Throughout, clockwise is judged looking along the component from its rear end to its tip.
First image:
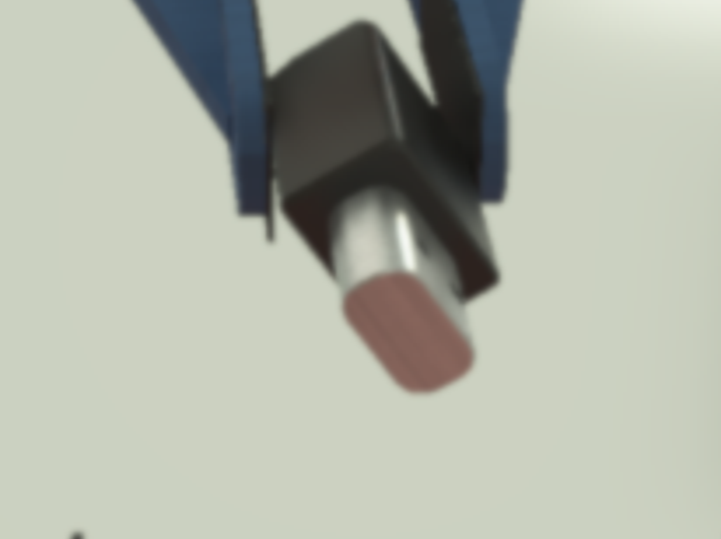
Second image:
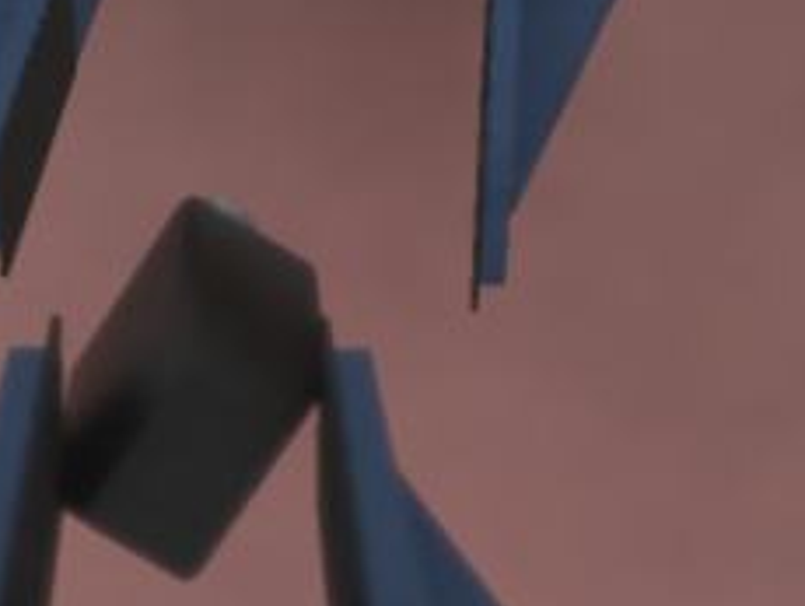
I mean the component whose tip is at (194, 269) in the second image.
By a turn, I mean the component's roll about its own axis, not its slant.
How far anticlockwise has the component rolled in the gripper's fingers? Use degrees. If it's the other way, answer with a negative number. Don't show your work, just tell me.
-32
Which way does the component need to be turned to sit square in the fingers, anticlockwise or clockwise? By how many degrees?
anticlockwise, 32°
